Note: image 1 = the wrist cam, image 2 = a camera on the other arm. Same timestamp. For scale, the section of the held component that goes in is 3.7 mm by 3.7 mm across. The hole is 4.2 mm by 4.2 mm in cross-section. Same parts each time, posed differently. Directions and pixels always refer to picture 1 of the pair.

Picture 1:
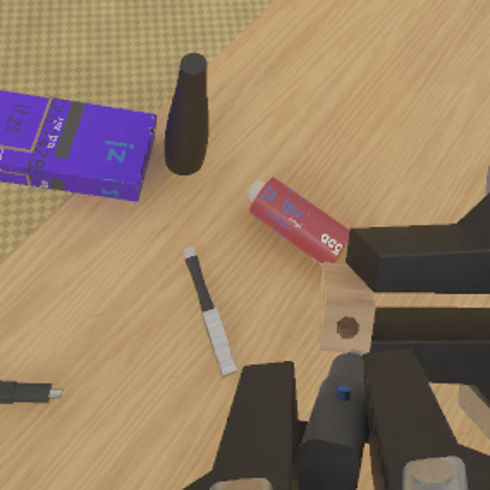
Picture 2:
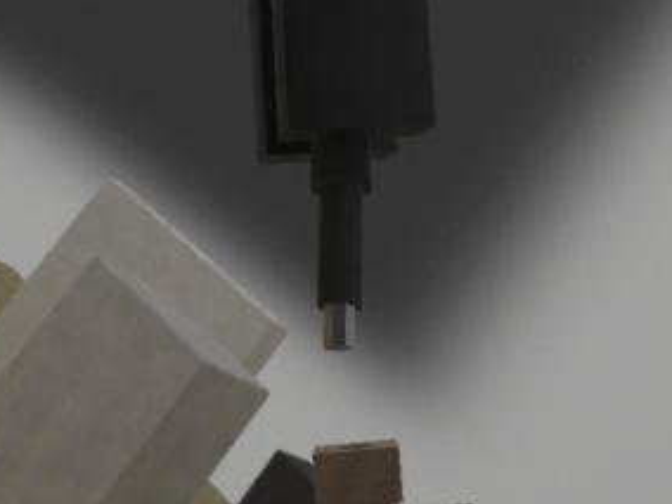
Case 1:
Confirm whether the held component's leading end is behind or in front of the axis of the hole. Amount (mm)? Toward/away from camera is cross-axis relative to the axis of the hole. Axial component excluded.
behind, 1.4 mm

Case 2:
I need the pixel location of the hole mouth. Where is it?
(347, 328)

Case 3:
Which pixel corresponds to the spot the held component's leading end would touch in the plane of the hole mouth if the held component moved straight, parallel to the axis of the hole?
(351, 334)

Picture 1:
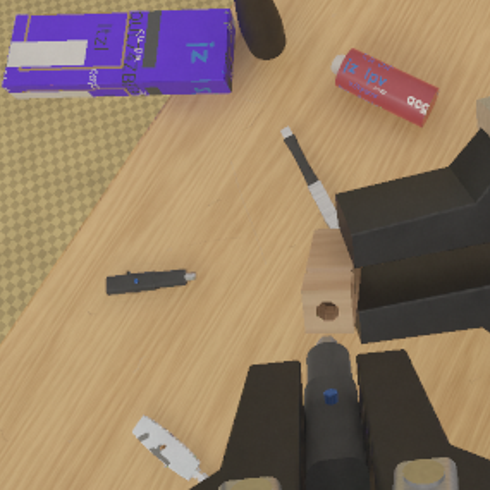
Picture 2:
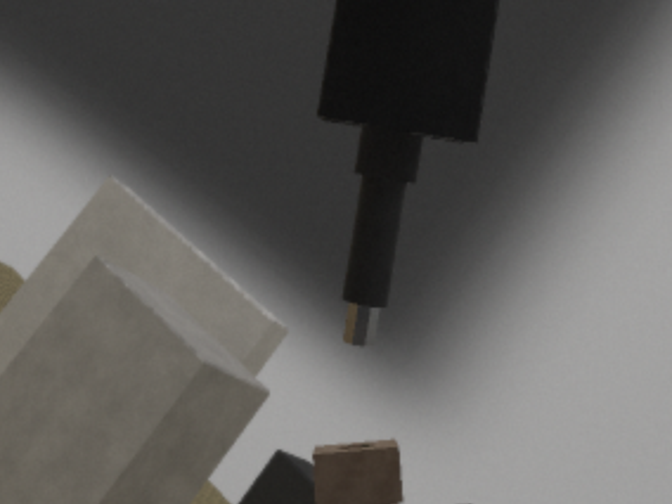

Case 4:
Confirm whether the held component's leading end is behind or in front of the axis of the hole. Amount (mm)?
in front, 1.4 mm

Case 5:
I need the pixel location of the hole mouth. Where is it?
(327, 311)

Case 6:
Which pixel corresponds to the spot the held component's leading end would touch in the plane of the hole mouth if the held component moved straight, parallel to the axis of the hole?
(333, 306)

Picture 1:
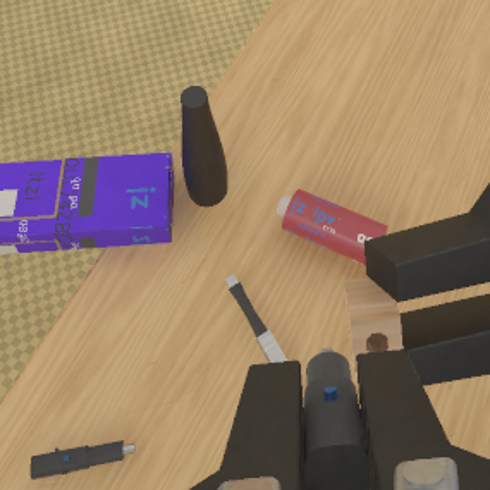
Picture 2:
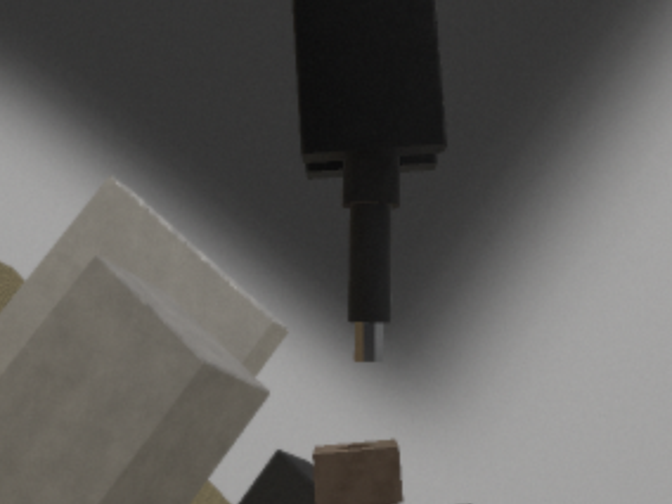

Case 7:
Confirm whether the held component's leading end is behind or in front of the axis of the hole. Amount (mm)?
in front, 3.0 mm

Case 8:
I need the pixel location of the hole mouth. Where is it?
(377, 344)

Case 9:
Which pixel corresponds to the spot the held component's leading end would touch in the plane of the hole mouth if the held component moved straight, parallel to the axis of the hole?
(325, 337)
